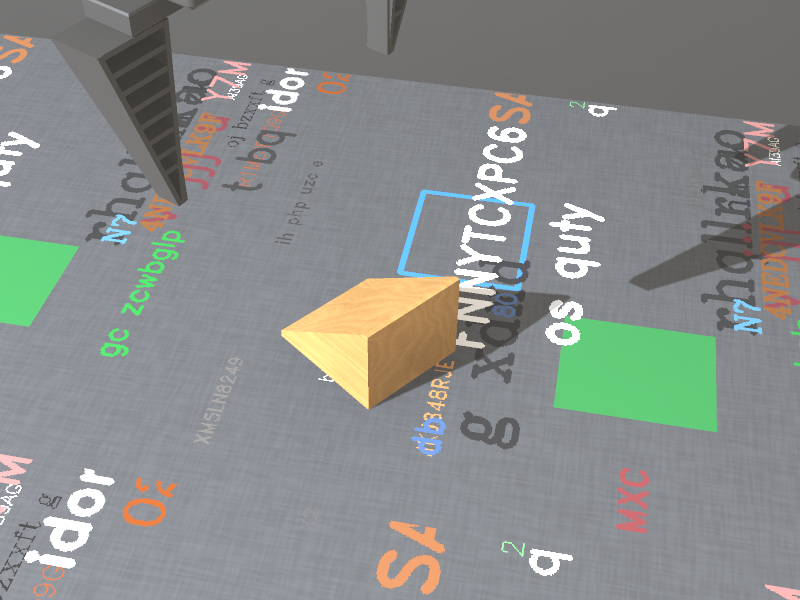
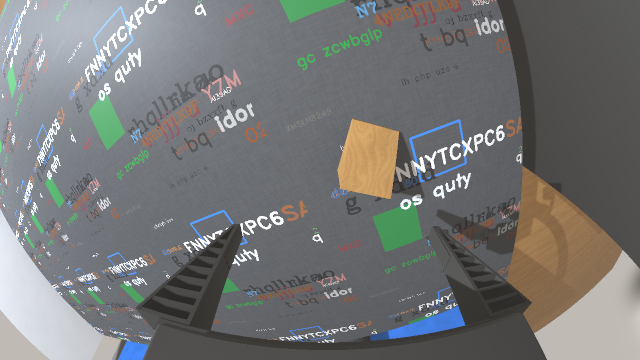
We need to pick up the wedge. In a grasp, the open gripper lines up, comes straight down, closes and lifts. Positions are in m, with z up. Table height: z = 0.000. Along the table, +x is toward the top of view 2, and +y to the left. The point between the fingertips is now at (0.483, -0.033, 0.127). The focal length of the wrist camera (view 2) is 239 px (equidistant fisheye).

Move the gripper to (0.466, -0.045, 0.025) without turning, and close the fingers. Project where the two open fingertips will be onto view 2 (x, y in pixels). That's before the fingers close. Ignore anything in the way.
(290, 173) and (395, 175)

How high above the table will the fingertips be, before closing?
0.025 m

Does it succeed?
Yes

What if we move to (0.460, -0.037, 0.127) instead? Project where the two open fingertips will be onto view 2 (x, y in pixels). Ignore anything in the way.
(256, 263) and (425, 263)

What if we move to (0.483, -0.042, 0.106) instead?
(267, 207) and (430, 209)
